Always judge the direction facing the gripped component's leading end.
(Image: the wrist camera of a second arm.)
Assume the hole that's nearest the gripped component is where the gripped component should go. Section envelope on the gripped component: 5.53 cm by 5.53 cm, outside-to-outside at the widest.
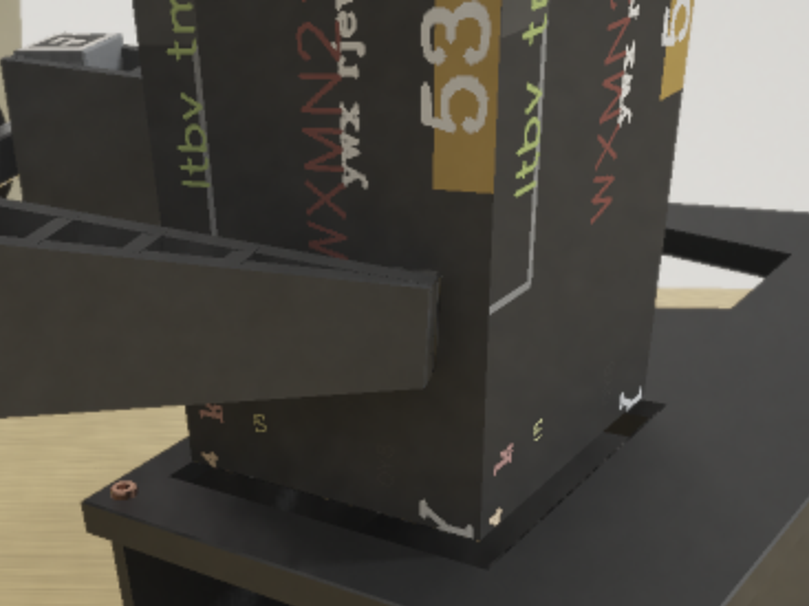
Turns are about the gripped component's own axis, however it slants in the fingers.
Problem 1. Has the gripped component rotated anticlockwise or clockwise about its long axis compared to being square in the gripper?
anticlockwise
